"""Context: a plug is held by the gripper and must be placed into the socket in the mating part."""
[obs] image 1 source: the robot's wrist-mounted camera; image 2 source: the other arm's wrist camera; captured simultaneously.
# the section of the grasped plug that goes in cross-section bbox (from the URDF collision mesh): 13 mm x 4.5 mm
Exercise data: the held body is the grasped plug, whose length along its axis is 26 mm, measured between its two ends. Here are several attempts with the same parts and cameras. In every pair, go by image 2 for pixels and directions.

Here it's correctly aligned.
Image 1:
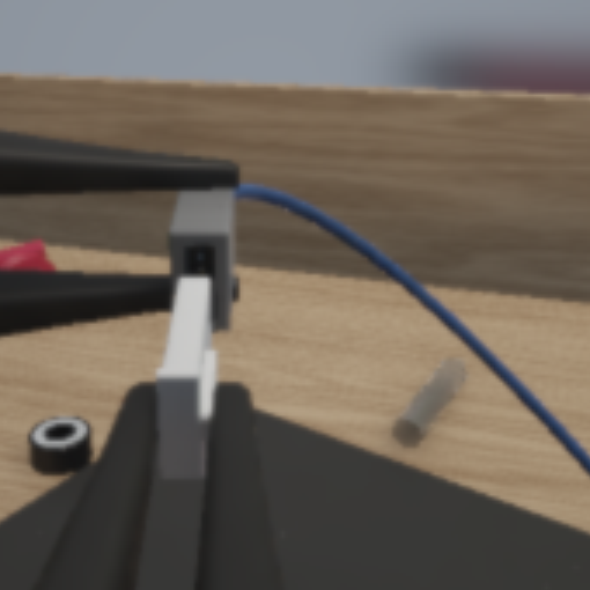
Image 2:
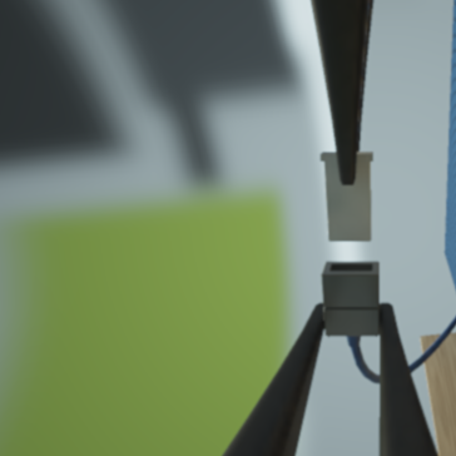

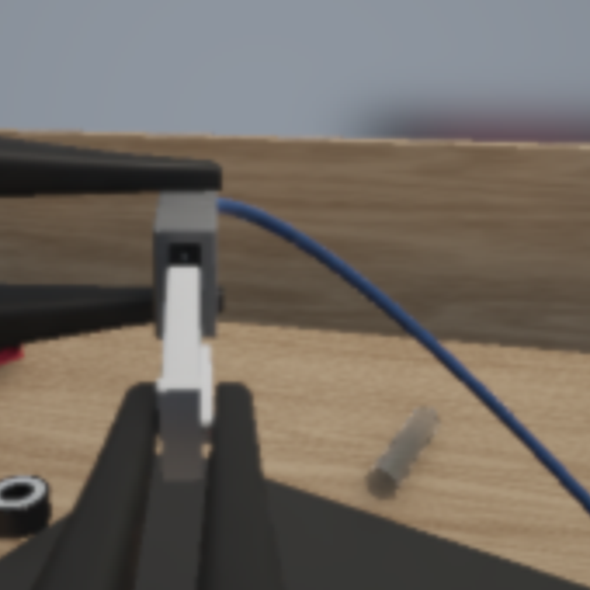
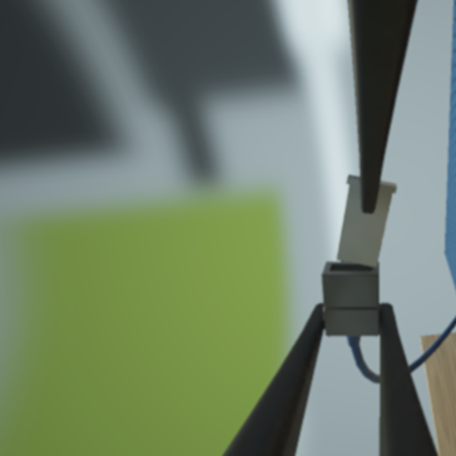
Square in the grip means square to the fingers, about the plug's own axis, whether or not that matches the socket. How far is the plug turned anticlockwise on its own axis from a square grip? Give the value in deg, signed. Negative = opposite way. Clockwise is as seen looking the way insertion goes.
-1
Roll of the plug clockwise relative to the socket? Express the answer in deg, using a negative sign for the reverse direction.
-1
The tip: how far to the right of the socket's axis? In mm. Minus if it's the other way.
2
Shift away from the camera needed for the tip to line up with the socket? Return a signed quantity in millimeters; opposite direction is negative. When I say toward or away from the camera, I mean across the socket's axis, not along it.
0
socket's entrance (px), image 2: (351, 267)
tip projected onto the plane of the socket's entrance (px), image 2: (356, 267)
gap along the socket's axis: 2 mm

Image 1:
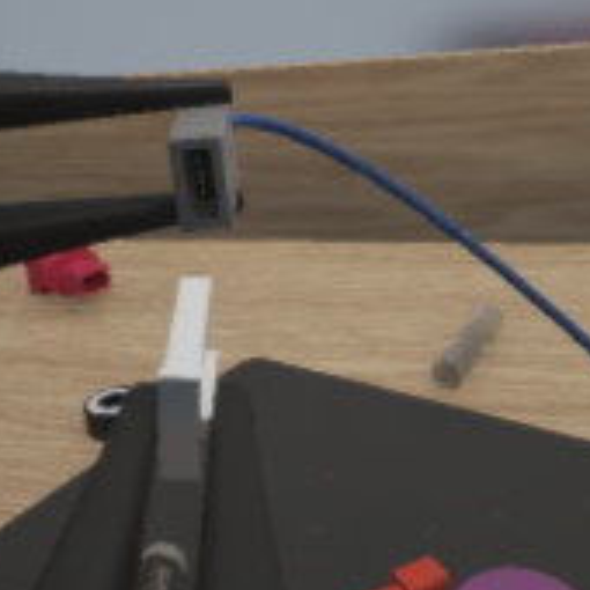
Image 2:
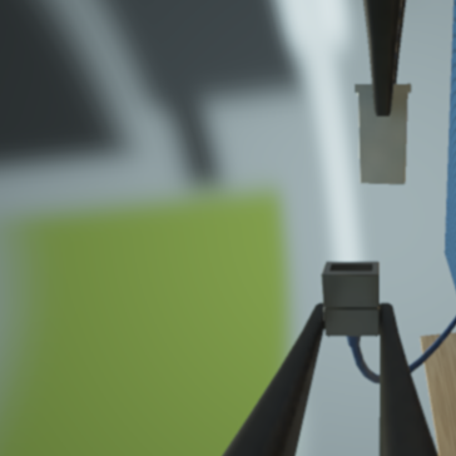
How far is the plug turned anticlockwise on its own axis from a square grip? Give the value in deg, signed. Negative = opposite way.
-2
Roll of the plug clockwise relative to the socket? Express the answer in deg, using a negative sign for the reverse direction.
8
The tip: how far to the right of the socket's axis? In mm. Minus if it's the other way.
10
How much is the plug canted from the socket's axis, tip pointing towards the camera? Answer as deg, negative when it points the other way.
1
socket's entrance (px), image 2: (351, 267)
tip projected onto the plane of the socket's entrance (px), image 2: (382, 267)
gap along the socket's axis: 27 mm

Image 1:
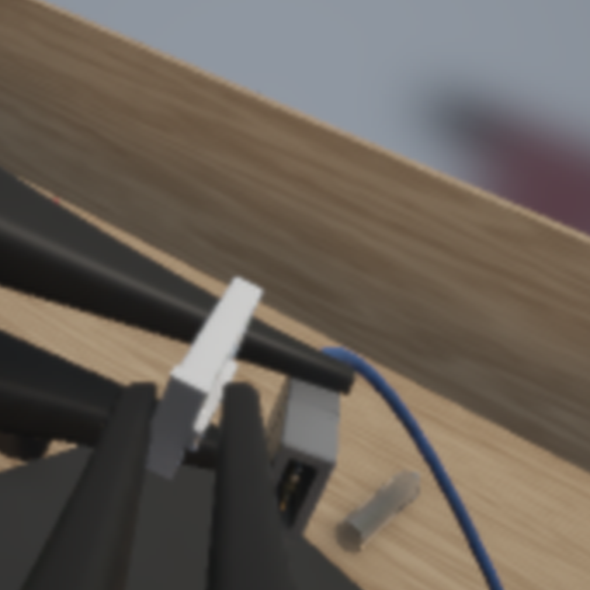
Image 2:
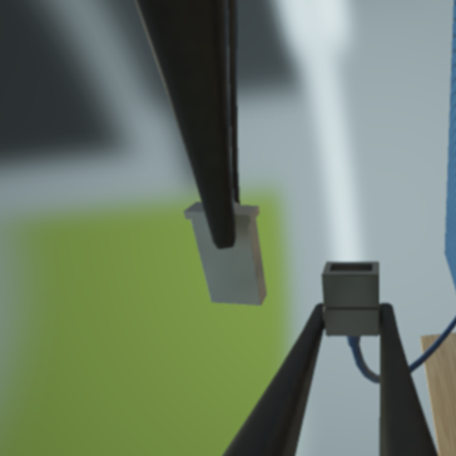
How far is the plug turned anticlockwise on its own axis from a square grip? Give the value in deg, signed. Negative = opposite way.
-21
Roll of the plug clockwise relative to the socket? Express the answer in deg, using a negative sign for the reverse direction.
2
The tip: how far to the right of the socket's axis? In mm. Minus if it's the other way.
-32
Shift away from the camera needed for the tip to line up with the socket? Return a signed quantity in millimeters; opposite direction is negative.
10
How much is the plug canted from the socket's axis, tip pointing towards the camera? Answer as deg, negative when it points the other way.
-8
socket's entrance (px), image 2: (351, 267)
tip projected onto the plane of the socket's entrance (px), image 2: (240, 301)
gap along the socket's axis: 1 mm

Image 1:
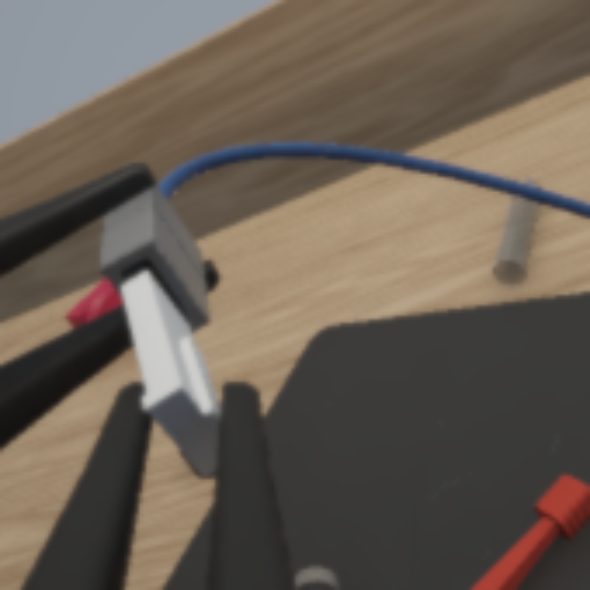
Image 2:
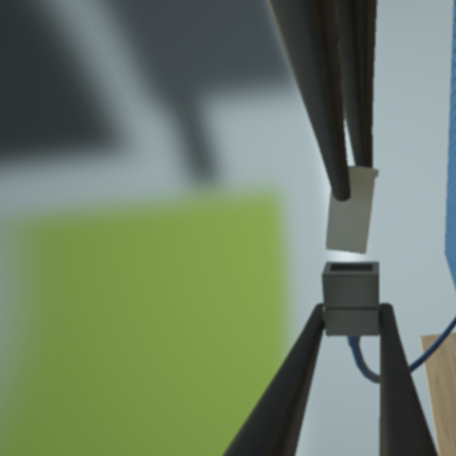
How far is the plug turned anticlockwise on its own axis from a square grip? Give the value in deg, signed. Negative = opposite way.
27
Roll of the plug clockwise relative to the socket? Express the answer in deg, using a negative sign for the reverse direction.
1
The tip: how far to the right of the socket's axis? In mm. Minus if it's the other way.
-1
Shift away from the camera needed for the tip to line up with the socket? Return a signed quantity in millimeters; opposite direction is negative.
-1
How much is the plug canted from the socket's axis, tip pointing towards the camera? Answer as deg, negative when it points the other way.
5
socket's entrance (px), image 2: (351, 267)
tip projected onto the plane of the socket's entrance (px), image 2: (346, 266)
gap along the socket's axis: 6 mm
